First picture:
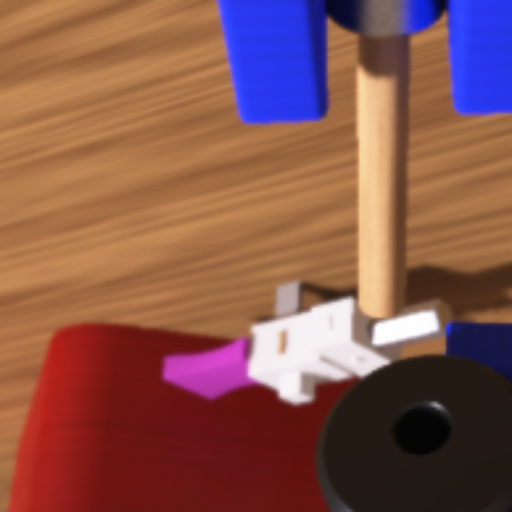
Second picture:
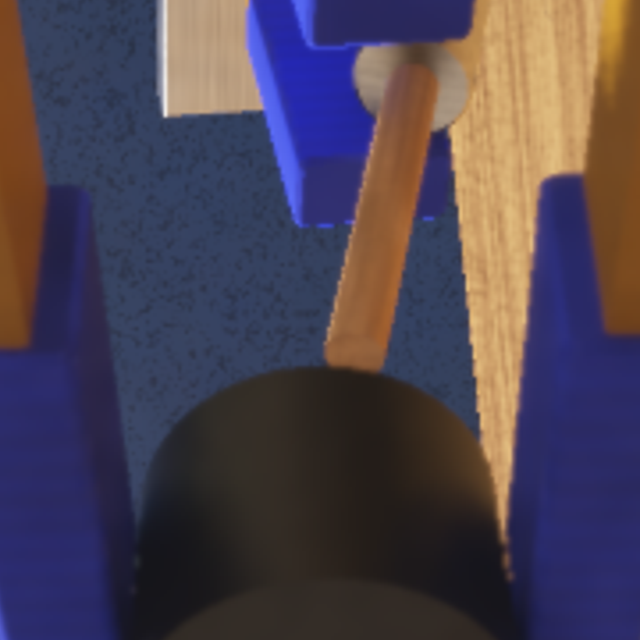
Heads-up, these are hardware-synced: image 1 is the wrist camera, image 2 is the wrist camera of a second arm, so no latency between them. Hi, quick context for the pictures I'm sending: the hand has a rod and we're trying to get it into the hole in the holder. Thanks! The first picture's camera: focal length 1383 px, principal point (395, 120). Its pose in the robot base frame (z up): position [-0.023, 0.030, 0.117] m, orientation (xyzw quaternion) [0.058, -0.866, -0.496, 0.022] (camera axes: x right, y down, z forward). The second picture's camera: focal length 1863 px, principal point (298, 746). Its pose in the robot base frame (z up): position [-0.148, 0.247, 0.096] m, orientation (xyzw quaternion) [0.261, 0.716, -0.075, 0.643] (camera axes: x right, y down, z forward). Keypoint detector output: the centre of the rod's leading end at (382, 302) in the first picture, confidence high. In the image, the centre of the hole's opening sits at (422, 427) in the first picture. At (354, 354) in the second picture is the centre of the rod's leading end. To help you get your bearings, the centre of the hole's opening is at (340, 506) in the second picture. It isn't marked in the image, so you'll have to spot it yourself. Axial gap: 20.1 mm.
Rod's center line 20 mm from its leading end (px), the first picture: (383, 139)
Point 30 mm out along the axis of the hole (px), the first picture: (373, 252)
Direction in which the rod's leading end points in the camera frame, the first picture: [-0.01, 0.83, 0.55]
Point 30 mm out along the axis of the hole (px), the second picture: (328, 275)
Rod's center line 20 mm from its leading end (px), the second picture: (390, 187)
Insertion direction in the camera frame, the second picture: [0.02, 0.71, -0.70]
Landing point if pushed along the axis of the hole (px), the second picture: (365, 517)
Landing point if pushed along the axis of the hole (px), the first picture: (413, 414)
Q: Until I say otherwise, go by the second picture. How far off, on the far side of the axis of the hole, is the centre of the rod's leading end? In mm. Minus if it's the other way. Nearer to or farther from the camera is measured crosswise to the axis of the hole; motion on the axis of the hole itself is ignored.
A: 1
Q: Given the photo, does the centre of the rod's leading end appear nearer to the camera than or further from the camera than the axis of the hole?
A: Further
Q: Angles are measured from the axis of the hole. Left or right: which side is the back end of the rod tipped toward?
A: Right
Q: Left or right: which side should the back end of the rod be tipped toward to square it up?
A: Left
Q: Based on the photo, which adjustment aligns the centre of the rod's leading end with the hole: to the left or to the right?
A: Left
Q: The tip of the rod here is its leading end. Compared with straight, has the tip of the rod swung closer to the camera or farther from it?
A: farther
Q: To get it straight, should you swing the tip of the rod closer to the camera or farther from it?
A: closer
